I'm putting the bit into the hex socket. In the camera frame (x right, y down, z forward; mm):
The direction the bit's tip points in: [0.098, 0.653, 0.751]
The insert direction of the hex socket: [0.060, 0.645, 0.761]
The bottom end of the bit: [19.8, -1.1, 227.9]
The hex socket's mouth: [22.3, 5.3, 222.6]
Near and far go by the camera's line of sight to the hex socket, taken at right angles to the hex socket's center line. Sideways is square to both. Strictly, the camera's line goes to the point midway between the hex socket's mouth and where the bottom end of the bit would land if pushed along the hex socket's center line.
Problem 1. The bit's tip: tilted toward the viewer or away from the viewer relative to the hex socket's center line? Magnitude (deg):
Toward, 1°

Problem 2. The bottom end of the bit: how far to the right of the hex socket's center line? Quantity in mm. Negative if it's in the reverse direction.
-3.1

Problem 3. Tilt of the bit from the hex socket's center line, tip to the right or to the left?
Right

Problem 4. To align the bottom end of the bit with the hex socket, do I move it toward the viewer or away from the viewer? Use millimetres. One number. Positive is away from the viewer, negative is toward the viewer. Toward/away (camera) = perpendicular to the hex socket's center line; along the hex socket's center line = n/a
-8.2
